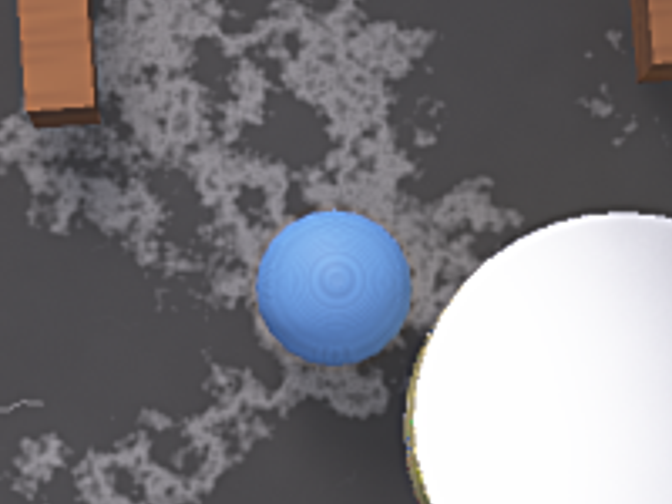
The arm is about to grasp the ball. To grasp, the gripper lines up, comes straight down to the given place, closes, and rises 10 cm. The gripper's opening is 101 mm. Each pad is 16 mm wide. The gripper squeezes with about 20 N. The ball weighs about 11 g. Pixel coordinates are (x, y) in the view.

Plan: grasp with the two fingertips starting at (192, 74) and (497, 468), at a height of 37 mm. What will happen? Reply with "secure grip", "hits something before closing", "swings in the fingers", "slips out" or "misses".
misses
